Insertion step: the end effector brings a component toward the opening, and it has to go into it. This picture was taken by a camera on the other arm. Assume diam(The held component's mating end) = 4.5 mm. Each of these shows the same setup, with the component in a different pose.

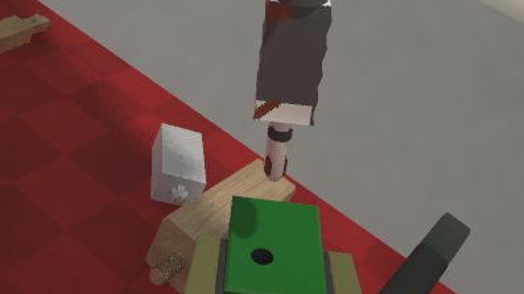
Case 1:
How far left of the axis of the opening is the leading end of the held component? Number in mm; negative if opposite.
0.0
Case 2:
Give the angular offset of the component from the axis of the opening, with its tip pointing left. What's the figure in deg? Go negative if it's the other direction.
0
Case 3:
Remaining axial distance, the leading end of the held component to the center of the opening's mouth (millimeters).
20.4 mm

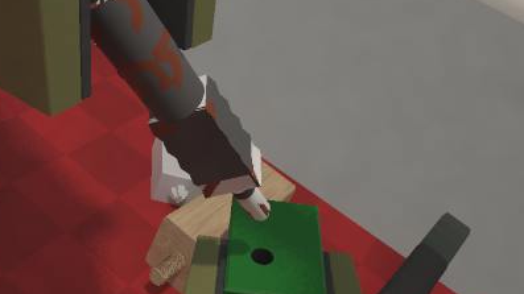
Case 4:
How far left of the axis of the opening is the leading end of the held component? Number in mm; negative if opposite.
1.1
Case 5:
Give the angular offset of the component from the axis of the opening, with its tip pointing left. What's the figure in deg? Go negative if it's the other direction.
-25
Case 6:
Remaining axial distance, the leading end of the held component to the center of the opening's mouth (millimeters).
12.5 mm

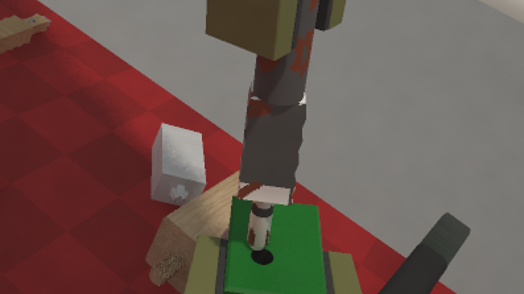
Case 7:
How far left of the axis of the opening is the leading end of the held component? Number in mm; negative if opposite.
1.4
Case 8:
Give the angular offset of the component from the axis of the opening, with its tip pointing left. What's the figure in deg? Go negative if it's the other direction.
0
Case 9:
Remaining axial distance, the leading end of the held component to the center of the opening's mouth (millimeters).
0.1 mm
